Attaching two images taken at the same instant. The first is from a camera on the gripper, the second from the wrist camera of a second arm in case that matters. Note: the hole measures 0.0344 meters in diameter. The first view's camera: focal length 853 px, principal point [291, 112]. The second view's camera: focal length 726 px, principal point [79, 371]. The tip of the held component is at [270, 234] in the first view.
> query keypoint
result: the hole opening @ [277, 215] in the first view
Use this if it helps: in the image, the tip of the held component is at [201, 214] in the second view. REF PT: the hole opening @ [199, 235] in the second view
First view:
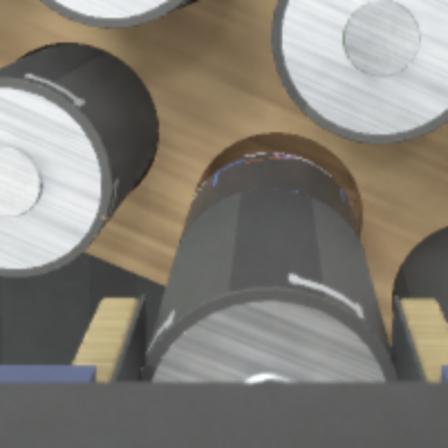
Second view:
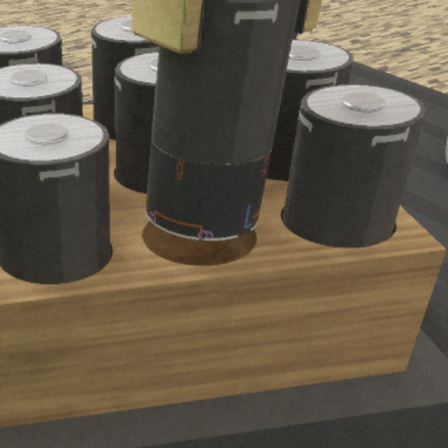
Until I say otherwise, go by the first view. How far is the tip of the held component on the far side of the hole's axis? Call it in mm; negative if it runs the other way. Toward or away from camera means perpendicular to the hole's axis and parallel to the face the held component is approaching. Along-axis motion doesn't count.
1.3
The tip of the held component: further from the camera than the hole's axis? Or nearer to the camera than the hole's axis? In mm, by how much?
1.3 mm further
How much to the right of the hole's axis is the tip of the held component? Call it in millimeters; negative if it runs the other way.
-0.6
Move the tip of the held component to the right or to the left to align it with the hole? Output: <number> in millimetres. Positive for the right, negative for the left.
0.6
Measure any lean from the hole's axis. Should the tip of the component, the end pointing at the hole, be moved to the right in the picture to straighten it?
Yes
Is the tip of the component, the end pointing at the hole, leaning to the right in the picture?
No
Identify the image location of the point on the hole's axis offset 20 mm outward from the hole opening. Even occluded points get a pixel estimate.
[271, 252]
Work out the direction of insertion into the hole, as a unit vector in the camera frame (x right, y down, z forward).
[0.04, -0.21, 0.98]
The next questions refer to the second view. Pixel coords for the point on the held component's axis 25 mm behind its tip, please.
[212, 130]
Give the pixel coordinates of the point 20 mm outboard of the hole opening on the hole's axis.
[204, 173]
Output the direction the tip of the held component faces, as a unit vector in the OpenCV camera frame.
[-0.02, 0.77, 0.63]
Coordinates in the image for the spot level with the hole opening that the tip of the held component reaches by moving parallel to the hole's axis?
[199, 237]
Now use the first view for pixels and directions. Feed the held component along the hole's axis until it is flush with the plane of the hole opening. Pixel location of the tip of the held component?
[273, 221]
